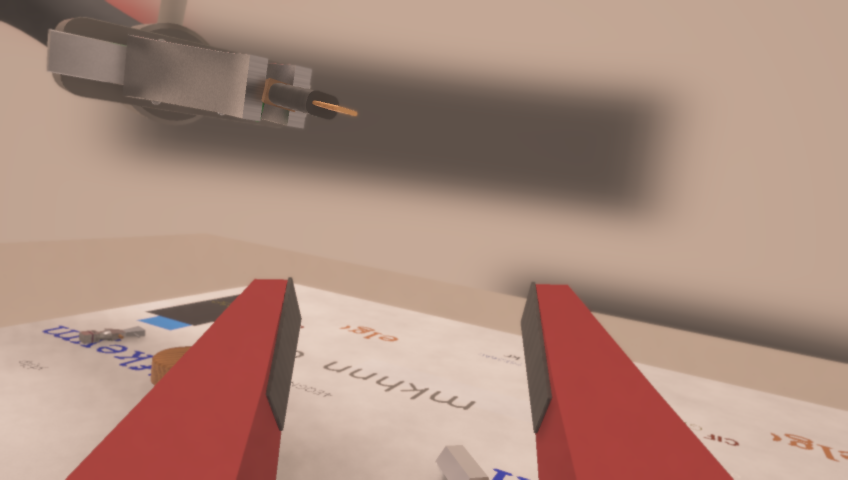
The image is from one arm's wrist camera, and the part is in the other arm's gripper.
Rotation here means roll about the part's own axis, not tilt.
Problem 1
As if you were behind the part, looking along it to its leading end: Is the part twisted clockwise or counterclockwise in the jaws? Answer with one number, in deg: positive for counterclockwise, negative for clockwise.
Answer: +6

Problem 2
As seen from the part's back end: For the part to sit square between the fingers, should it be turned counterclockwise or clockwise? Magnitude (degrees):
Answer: Clockwise, 6°

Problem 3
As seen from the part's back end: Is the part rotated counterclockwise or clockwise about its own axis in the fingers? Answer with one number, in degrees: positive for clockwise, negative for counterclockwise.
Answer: -6
